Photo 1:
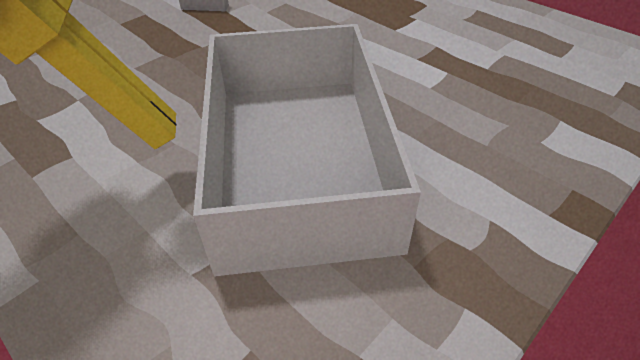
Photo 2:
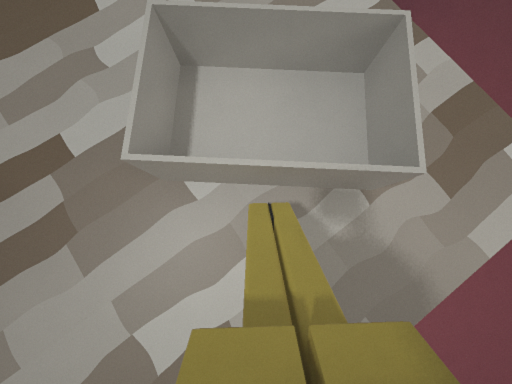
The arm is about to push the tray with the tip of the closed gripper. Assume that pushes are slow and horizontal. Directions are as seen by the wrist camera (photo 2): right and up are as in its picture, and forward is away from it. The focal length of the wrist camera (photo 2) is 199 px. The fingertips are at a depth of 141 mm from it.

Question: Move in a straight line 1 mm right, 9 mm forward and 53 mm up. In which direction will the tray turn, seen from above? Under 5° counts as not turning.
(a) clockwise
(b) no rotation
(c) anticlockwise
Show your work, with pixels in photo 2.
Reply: The push goes from (269, 214) to (270, 142).
In photo 2, it goes mostly up.
The center of mass is at (271, 111). Projected to the push's height, it's at (273, 97).
The push's line passes through the center of mass.
Pushing up, through the center of mass, slides it with almost no turn.
Answer: b

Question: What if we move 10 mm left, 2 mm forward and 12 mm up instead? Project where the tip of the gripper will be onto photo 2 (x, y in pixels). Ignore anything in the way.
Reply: (254, 198)

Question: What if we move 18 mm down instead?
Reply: (269, 239)
